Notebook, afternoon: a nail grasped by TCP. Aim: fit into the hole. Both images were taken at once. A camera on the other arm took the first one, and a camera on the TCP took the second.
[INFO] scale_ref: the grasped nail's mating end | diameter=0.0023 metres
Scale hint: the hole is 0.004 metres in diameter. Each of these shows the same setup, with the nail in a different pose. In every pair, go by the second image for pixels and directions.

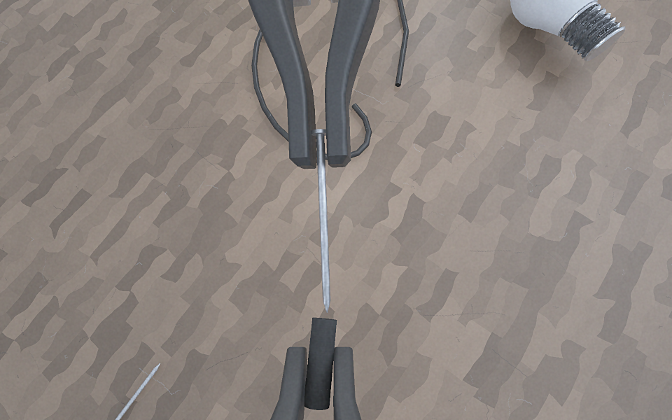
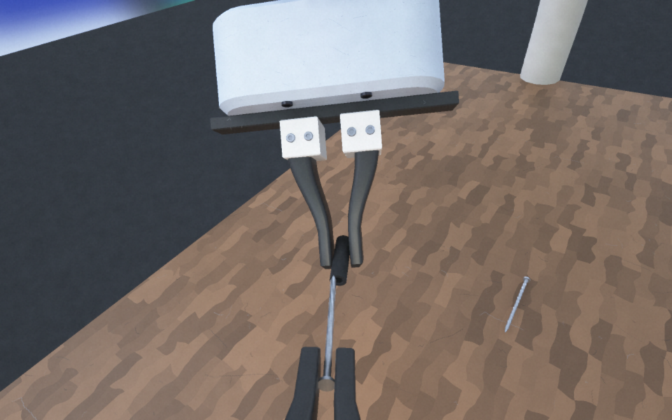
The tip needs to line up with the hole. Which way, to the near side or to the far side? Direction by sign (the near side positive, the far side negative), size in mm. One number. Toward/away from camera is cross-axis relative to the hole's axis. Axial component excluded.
-6.3
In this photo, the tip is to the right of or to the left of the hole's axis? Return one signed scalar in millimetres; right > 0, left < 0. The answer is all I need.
-2.2
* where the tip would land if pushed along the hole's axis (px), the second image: (334, 271)

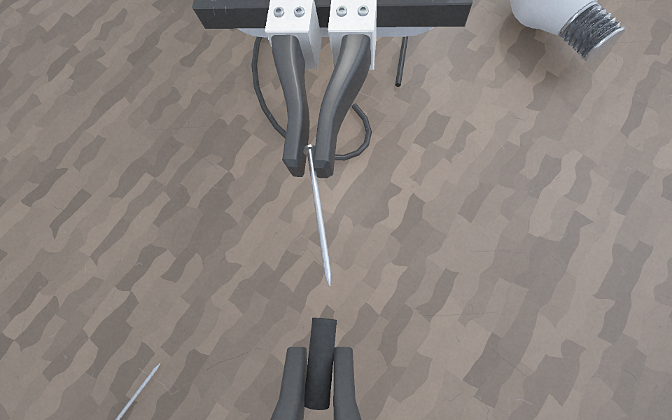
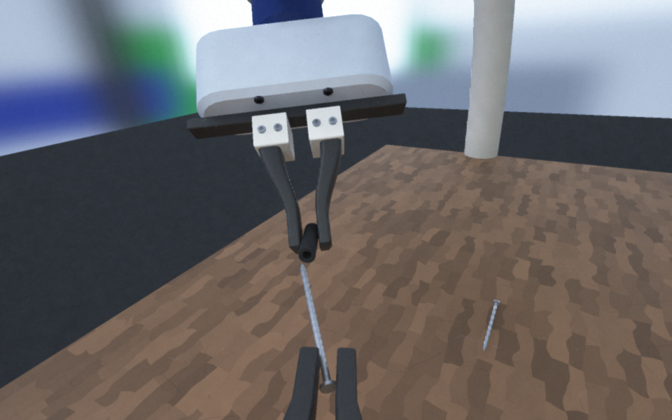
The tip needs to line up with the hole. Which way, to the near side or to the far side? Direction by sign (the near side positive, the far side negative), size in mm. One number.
-2.2
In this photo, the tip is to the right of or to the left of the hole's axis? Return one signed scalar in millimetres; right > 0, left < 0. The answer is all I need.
-1.4
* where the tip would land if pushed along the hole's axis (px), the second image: (304, 250)
